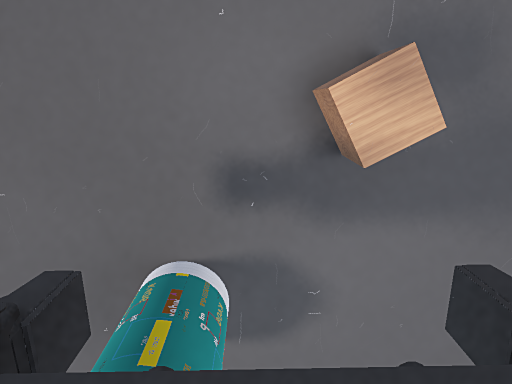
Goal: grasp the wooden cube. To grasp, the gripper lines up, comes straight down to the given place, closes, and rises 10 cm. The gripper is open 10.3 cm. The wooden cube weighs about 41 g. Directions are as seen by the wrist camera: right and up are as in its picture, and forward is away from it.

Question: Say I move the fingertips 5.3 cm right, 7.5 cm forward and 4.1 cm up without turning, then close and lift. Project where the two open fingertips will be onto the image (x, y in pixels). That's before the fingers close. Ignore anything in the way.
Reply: [267, 174] and [470, 171]

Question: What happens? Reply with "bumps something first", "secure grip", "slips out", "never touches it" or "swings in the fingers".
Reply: slips out

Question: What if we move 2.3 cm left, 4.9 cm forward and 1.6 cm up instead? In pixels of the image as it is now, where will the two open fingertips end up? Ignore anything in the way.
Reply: [91, 228] and [331, 224]
